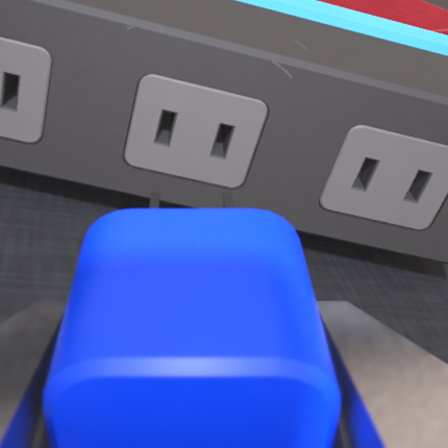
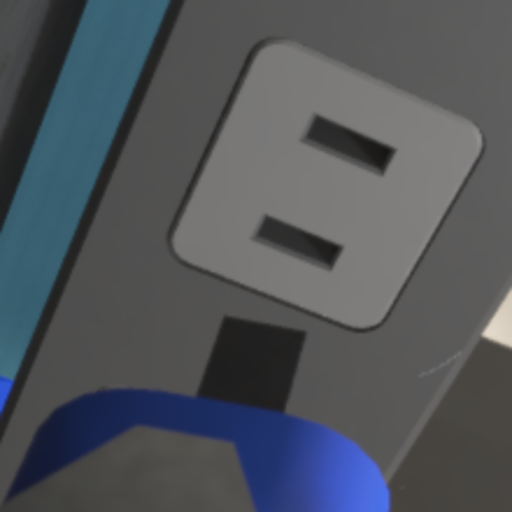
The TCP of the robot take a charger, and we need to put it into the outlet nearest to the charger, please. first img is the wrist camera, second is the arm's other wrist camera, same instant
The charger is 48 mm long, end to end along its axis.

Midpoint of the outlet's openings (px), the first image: [194, 134]
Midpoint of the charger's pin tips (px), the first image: [191, 206]
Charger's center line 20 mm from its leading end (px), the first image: [191, 278]
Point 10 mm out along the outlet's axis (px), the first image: [193, 156]
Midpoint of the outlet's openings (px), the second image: [322, 195]
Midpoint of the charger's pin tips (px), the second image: [256, 387]
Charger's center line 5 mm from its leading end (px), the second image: [242, 431]
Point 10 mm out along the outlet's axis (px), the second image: [304, 258]
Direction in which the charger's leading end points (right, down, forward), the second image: [-0.01, -0.59, 0.81]
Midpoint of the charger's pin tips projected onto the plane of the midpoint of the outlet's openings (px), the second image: [312, 191]
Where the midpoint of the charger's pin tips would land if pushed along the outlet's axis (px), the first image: [193, 138]
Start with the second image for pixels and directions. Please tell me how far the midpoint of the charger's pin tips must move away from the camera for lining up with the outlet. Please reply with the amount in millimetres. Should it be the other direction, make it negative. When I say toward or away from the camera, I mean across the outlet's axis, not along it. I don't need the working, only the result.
0.1
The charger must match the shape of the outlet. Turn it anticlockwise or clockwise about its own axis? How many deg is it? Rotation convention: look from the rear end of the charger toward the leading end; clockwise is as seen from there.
14 degrees clockwise
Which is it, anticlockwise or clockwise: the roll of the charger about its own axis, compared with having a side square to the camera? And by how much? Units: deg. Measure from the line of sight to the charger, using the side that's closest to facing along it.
6 degrees anticlockwise
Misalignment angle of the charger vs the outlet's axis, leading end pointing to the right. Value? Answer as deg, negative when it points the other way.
1
